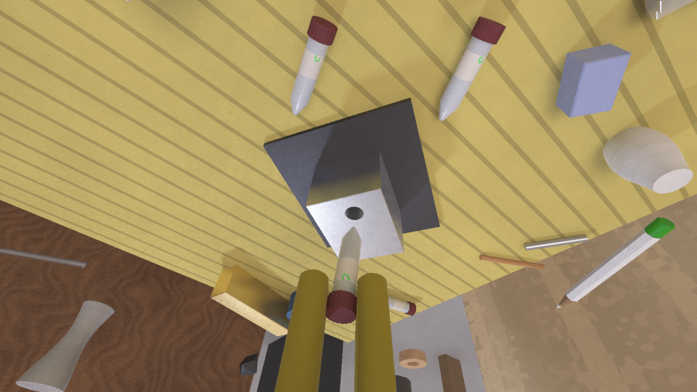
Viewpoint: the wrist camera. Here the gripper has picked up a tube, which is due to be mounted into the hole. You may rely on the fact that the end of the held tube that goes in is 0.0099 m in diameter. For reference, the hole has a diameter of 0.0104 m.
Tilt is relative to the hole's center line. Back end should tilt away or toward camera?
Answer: away
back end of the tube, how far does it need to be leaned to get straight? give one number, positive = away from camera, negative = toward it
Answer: +3.6°
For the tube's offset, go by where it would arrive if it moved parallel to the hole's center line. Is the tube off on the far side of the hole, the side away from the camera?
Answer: No
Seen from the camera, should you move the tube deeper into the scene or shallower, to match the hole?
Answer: Deeper
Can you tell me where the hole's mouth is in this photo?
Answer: [354, 213]
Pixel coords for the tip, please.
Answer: [353, 228]
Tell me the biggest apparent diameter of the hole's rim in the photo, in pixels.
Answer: 19 px
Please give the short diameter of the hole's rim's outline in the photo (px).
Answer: 13 px
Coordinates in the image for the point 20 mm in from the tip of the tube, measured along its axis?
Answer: [349, 258]
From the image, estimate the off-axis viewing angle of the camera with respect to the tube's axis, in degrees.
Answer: 44.5 degrees
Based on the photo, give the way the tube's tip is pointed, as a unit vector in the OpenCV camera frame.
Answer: [0.12, -0.61, 0.78]
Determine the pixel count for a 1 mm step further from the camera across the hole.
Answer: 1.3
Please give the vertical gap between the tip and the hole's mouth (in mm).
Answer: 13.1 mm
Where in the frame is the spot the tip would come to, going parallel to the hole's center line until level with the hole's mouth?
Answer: [354, 210]
